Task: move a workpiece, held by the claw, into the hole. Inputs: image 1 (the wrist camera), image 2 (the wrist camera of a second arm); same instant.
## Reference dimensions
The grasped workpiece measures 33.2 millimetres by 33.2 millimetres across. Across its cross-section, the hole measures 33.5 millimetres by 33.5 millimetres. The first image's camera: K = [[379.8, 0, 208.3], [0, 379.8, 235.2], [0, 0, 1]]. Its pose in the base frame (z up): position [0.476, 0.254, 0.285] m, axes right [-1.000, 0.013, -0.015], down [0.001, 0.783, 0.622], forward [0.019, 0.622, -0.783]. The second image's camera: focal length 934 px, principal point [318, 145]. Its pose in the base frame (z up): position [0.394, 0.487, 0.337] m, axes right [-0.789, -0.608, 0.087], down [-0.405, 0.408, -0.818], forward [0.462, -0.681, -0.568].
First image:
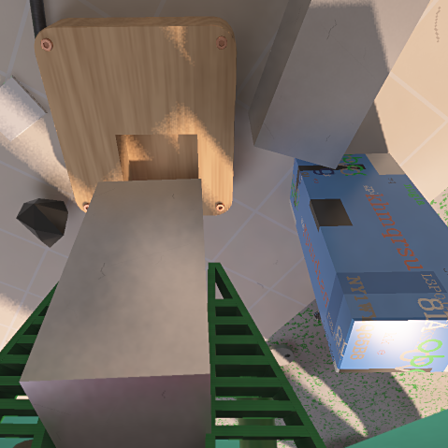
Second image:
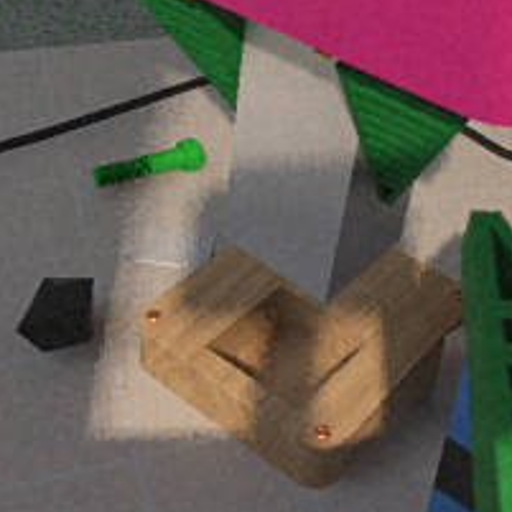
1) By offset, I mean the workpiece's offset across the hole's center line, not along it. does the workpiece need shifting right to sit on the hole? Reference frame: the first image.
no

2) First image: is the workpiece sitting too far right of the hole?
yes

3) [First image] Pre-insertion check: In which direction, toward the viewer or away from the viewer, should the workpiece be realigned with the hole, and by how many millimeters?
Away from the viewer, 2.6 mm

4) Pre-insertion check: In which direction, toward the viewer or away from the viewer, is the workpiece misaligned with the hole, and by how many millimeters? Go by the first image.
Toward the viewer, 2.6 mm
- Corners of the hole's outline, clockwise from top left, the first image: [115, 134], [197, 134], [199, 203], [127, 203]
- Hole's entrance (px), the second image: [288, 343]
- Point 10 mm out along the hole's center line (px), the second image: [291, 318]

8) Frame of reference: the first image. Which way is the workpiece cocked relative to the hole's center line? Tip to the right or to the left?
Left
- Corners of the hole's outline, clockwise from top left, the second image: [204, 346], [280, 285], [370, 340], [297, 410]
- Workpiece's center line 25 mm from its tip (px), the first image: [148, 270]

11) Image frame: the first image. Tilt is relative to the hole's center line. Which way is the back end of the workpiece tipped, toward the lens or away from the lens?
Toward the lens

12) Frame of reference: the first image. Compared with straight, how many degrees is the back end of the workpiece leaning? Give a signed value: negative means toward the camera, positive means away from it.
-2°
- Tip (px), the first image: [155, 222]
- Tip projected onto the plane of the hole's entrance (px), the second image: [300, 345]
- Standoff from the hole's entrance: 39.8 mm
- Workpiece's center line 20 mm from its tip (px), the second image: [323, 178]
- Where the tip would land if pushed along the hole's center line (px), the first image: [166, 167]
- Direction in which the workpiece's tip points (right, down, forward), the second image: [-0.14, 0.80, 0.58]
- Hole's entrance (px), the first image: [160, 171]
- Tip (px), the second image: [312, 238]

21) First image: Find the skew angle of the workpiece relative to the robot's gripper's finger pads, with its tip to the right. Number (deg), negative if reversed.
-3
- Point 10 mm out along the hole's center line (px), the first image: [157, 182]

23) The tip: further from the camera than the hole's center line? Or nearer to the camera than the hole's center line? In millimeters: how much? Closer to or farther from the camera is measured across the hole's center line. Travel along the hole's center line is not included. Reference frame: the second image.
Nearer, 0.2 mm
